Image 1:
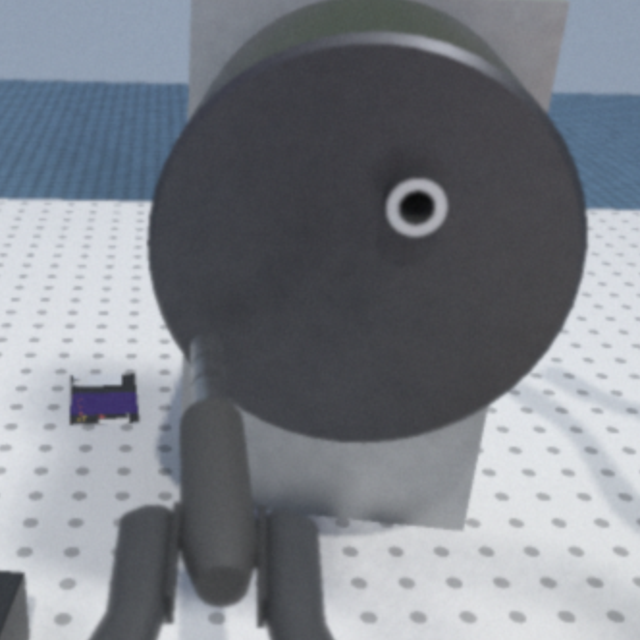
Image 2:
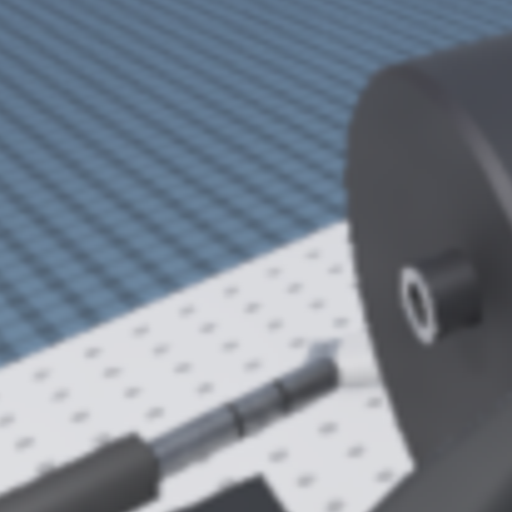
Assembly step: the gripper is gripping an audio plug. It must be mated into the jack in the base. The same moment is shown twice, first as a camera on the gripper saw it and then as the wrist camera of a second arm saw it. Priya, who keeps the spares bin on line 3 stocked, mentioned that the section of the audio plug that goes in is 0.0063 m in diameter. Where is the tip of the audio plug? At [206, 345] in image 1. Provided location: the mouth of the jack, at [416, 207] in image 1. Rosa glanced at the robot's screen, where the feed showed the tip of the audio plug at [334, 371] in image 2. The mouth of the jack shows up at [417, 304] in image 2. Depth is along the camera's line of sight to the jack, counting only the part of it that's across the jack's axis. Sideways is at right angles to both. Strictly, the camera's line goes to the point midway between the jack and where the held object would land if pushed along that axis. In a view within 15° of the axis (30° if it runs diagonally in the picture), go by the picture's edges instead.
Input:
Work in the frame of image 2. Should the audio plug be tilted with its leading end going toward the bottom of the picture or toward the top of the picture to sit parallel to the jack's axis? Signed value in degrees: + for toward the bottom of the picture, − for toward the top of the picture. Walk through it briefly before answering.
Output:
Leading end at [334, 371]
30 mm back along its center line: [145, 465]
If it were straight, that would be at [134, 451]
The difference has a component of 17.0 px toward the bottom of the picture
At about 6.97 px/mm, that's 17.0 / 6.97 = 2.4 mm
Its back end leans asin(2.4 / 30) = 5° that way, so its leading end points toward the top of the picture
So: 5
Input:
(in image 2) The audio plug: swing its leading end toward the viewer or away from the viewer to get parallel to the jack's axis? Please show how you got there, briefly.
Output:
If it were straight, the audio plug would be seen about 77° from end-on
It's seen about 69° from end-on
Its back end leans 77 - 69 = 8° toward the viewer, so its leading end points away from the viewer
So: Toward
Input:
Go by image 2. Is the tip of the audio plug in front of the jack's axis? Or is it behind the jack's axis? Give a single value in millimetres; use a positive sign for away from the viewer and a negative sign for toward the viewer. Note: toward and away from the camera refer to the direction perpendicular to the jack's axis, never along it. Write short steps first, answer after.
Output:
Image 2: leading end at [334, 371], jack at [417, 304]
Image 1: leading end at [206, 345], jack at [416, 207]
Let g be the gap along the axis, d the offset away from image 2's camera, and s the offset downward in image 2
s ≈ 4.6 mm
In image 2 it looks 15.2 mm out along the axis: 0.96 g + 0.29 d = 15.2
In image 1 it looks -44.5 mm across the axis (right is positive): -0.97 d + 0.26 s = -44.5
Solving: g = 1.6 mm, d = 47.1 mm
So: 47.1
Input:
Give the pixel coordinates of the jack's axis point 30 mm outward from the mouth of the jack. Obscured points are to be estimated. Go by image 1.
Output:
[430, 271]
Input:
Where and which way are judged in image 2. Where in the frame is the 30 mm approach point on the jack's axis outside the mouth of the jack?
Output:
[184, 394]
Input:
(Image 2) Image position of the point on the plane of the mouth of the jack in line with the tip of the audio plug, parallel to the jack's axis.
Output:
[344, 367]
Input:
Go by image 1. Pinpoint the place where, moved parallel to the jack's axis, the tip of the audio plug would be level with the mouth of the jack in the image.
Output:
[207, 341]
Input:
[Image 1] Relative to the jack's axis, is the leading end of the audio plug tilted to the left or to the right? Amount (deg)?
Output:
9° left
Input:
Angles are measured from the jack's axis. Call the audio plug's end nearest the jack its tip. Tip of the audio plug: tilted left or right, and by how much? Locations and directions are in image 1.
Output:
Left by 9°
